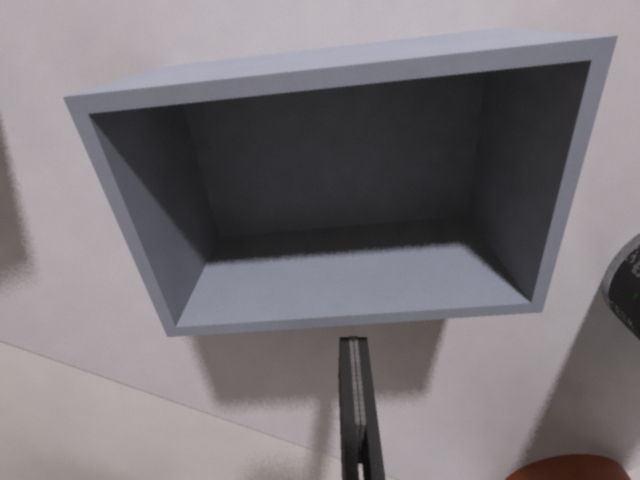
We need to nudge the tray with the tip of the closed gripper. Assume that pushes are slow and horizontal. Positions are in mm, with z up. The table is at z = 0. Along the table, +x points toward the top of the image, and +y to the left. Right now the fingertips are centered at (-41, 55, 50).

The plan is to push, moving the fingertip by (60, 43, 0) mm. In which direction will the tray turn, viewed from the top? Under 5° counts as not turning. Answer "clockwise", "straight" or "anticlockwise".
clockwise
